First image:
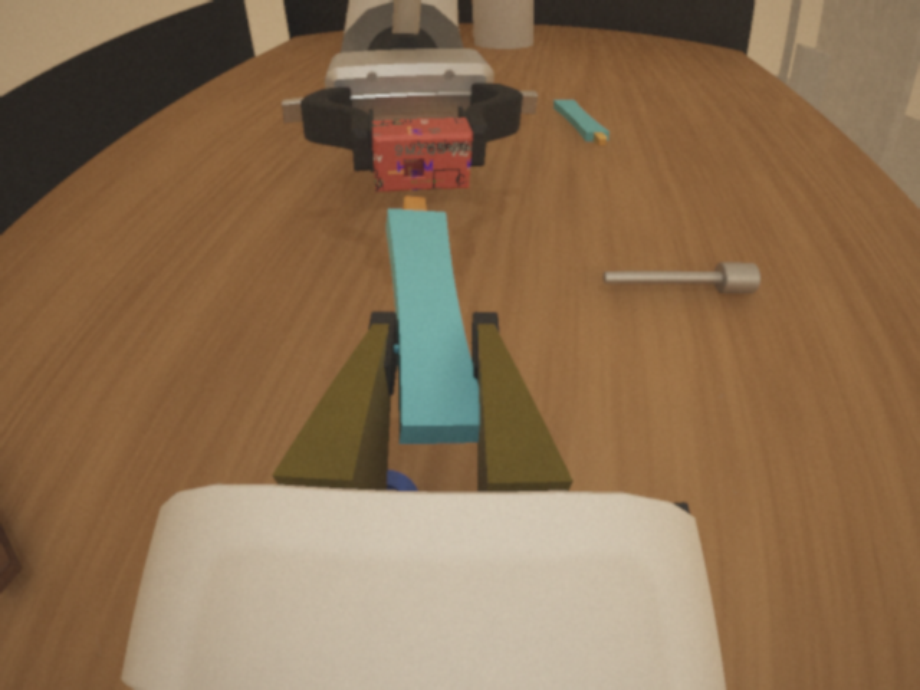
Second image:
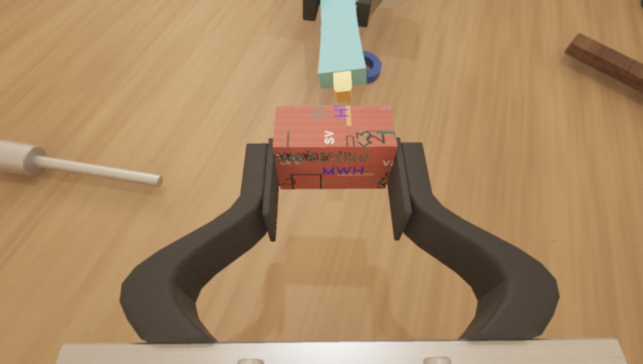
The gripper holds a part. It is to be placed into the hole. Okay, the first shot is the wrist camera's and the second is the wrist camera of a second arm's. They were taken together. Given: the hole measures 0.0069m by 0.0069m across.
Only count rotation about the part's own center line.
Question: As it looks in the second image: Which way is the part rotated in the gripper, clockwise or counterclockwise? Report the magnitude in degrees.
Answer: Counterclockwise, 10°
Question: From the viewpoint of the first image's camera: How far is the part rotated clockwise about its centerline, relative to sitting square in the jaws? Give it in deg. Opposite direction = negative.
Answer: 10
